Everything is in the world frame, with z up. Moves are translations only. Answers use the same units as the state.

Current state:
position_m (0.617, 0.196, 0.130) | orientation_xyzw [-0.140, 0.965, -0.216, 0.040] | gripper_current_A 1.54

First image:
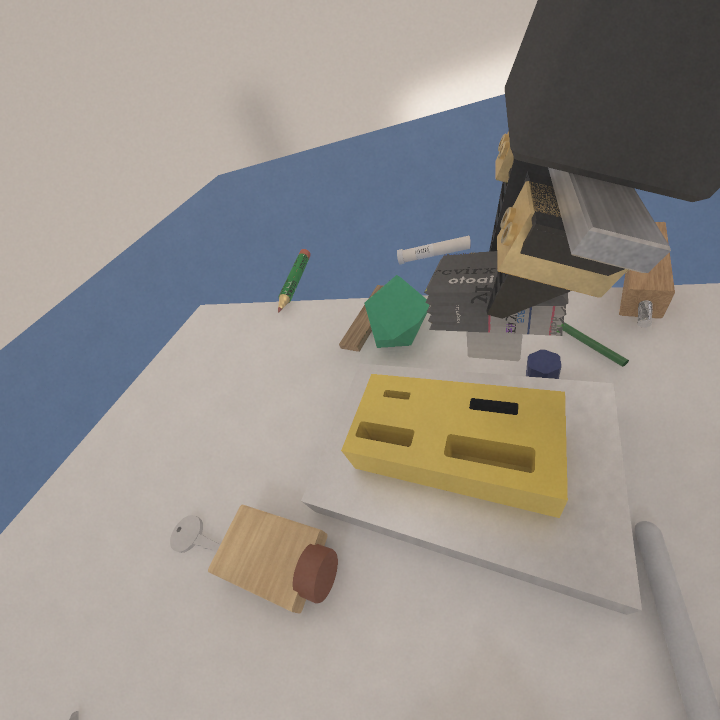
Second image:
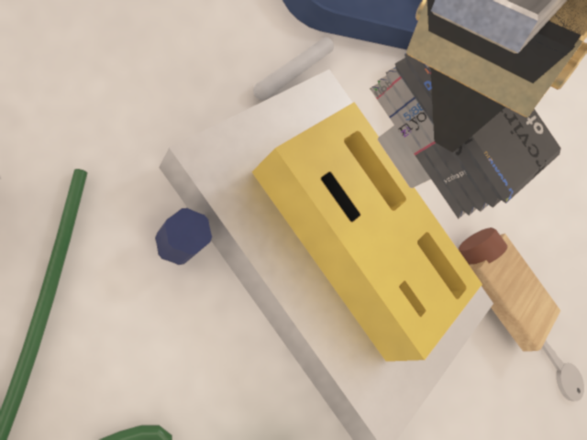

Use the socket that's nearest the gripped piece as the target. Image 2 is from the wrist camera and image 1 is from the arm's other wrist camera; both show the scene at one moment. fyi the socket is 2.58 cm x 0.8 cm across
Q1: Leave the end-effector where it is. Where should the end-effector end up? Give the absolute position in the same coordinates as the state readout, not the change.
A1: (0.617, 0.196, 0.130)

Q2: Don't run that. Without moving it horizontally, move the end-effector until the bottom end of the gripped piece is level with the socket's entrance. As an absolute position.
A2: (0.617, 0.196, 0.088)
